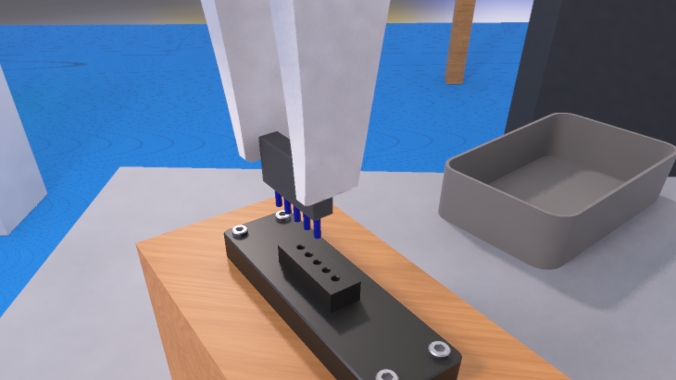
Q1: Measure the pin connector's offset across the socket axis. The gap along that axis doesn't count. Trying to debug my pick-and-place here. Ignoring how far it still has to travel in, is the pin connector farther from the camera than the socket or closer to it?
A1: Closer
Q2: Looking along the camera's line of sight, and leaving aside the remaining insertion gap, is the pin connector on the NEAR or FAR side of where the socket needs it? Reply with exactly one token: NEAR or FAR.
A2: NEAR
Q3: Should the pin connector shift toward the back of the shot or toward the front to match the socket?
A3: Toward the back
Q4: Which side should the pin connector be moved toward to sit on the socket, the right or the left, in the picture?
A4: right
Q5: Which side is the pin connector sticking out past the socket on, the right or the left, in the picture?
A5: left
